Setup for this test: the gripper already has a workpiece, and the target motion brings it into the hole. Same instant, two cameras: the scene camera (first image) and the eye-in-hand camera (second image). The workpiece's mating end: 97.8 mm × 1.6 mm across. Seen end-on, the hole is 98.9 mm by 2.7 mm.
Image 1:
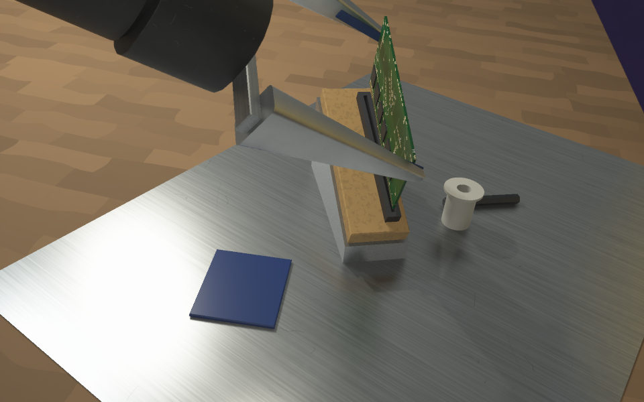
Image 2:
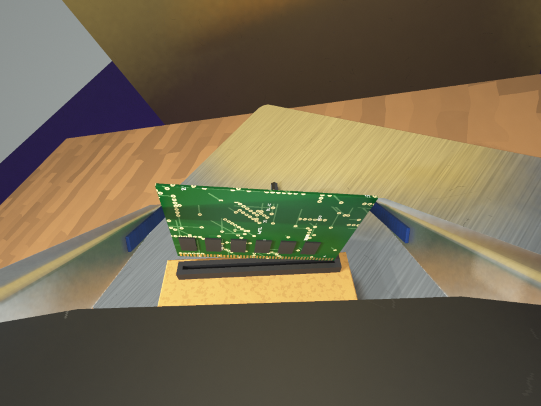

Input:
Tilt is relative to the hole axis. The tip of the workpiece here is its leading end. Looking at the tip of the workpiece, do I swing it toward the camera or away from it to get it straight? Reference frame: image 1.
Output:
Toward
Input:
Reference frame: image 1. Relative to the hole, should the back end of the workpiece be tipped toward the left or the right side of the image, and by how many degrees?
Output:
Toward the right side, 1.6 degrees
